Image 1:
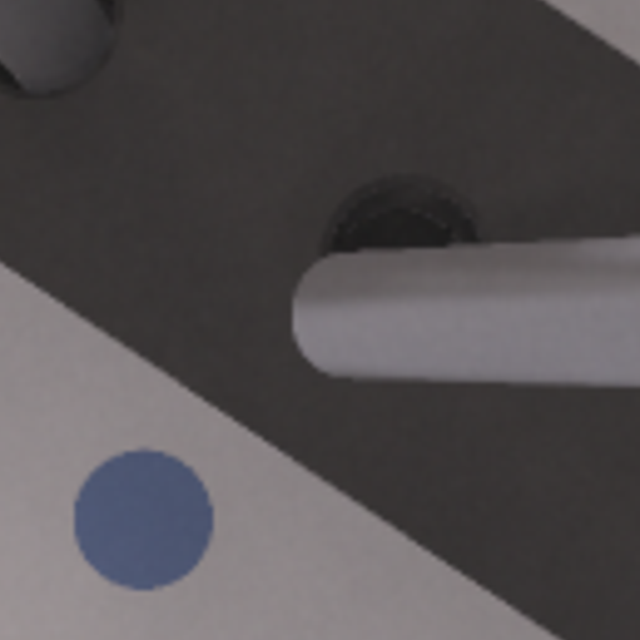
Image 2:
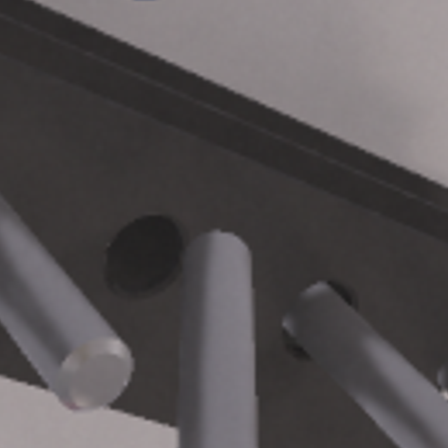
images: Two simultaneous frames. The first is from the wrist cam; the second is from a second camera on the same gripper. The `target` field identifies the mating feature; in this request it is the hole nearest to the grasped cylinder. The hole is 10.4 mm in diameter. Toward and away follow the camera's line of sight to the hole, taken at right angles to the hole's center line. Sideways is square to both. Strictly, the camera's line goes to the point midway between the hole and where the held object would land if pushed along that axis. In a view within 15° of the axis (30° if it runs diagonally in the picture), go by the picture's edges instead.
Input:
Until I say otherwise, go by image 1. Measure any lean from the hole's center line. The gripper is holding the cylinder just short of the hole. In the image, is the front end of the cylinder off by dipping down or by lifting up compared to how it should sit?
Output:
up
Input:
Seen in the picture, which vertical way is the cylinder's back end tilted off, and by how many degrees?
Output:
Down, 1.8°
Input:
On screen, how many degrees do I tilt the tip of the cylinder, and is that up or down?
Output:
1.8°, down
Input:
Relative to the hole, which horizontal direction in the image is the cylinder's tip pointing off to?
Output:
Left
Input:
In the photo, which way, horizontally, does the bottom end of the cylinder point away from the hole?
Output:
Left
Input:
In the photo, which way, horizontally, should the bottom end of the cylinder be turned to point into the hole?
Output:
Right
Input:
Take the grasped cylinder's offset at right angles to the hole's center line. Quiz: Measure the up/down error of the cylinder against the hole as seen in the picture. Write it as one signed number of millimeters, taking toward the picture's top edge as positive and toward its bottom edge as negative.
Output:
-4.0 mm
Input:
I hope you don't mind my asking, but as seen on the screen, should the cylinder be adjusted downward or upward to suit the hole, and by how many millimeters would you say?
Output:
Upward, 4.0 mm
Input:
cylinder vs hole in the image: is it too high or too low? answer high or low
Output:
low
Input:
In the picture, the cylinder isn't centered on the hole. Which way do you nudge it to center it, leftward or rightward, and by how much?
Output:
Rightward, 4.4 mm
